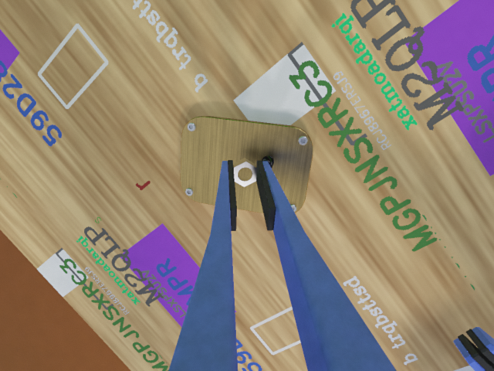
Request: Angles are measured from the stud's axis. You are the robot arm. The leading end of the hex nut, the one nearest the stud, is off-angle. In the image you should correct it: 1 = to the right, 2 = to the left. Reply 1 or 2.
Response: 1
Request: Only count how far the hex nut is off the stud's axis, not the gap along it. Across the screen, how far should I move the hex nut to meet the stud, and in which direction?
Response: 8.4 mm to the right
